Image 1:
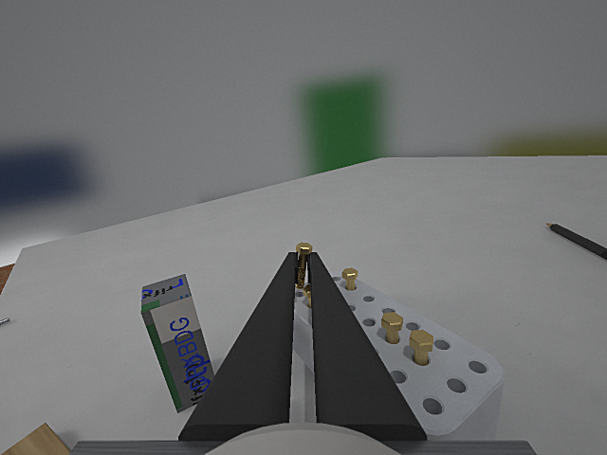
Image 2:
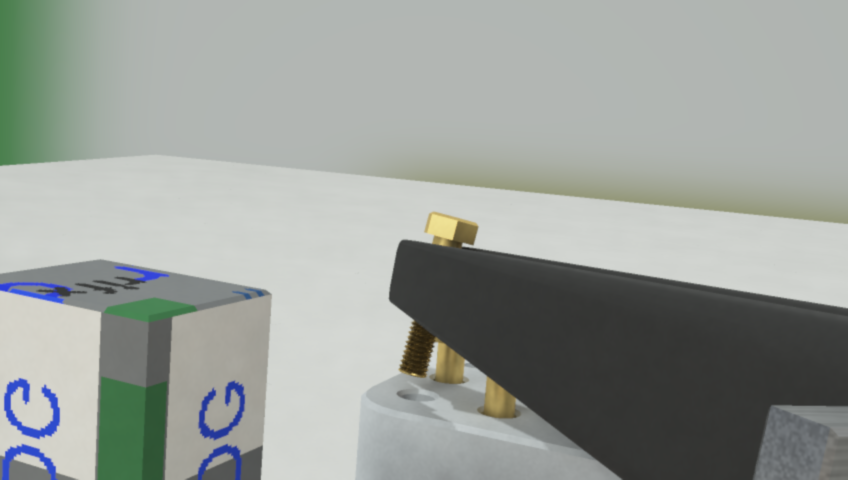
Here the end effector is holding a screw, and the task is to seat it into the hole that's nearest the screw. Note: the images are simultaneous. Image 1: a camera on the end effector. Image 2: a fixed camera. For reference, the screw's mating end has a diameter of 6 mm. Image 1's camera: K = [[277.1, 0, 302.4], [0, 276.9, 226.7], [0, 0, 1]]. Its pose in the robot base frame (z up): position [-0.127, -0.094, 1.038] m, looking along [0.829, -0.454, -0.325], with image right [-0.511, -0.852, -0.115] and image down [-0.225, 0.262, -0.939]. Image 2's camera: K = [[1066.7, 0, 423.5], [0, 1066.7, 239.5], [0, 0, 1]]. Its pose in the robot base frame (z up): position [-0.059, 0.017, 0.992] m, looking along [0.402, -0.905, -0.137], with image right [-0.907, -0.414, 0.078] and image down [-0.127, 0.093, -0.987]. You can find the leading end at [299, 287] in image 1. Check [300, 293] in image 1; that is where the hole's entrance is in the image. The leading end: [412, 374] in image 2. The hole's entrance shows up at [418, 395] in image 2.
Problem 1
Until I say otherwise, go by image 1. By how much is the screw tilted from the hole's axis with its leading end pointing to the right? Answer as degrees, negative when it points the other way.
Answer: -13
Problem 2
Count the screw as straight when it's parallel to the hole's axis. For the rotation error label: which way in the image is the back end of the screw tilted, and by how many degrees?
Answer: Right, 13°
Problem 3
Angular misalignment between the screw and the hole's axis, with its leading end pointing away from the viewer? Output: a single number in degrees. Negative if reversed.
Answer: 1
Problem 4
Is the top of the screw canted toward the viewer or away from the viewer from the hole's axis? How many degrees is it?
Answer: Toward, 1°
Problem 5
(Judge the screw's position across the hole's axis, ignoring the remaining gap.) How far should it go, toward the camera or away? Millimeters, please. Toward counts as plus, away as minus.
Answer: +2.7 mm
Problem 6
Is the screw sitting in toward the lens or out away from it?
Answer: out
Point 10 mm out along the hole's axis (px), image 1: [298, 280]
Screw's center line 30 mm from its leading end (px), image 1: [304, 247]
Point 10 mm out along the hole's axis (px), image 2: [422, 344]
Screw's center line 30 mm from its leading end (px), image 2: [452, 225]
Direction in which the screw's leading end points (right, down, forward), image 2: [-0.26, 0.97, 0.01]
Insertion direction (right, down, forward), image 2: [-0.08, 0.99, 0.14]
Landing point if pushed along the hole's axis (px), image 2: [410, 391]
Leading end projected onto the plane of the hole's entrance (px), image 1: [300, 291]
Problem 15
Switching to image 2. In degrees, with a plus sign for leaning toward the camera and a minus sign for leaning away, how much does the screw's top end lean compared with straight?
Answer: -7°
